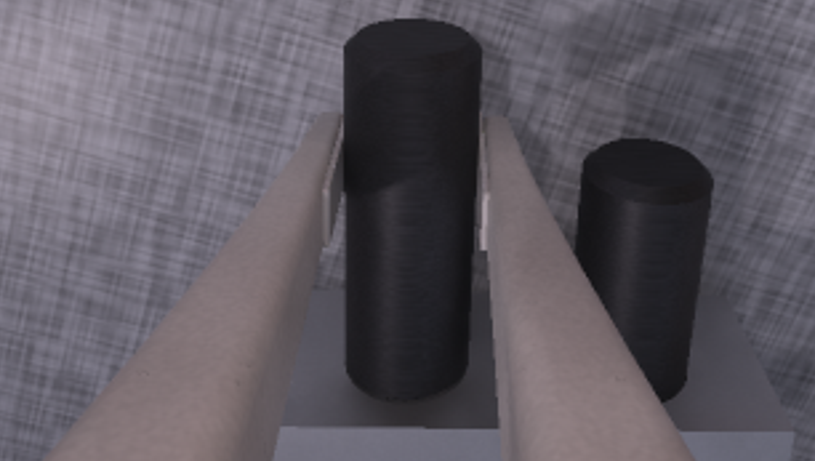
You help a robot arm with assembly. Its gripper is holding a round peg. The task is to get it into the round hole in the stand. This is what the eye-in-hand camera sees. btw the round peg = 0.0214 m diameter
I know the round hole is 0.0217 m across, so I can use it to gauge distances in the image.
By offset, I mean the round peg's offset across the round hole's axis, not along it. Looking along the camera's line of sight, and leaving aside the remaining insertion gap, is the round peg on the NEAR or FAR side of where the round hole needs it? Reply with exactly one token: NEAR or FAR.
NEAR

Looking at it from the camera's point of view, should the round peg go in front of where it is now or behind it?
behind
